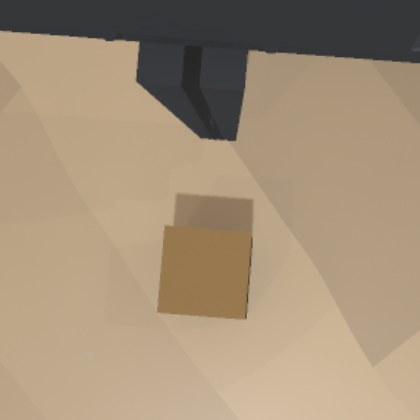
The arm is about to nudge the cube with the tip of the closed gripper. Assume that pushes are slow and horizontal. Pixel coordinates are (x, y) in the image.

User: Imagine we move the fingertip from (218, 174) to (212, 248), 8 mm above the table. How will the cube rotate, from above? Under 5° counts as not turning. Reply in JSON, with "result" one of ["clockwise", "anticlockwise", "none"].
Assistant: {"result": "none"}
